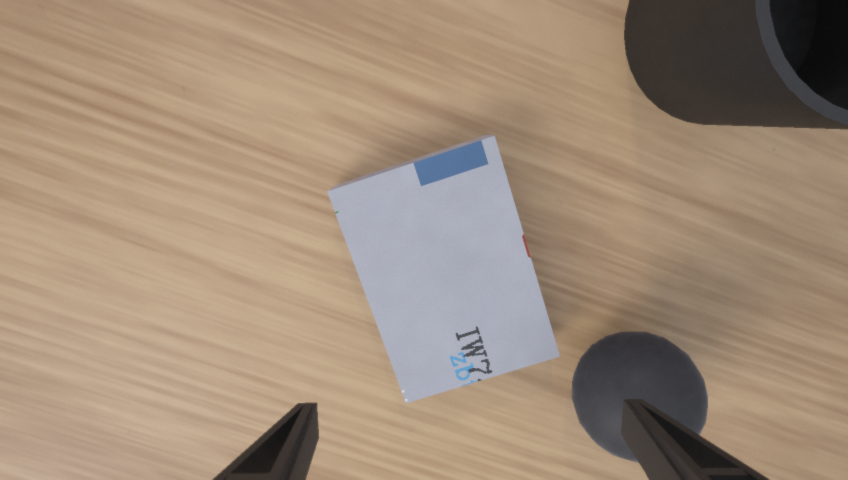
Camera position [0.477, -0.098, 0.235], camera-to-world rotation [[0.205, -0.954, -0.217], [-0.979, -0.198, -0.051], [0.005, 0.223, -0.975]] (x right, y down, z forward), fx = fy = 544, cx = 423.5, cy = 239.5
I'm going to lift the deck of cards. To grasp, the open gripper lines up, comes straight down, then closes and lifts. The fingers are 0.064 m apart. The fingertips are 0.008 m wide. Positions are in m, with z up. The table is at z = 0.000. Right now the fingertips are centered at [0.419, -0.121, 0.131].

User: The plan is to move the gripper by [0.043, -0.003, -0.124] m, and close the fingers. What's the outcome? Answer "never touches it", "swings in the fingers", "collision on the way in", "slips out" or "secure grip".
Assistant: collision on the way in

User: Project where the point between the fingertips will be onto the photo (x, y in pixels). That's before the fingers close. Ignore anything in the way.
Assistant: [474, 168]

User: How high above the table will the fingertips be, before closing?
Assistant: 0.008 m
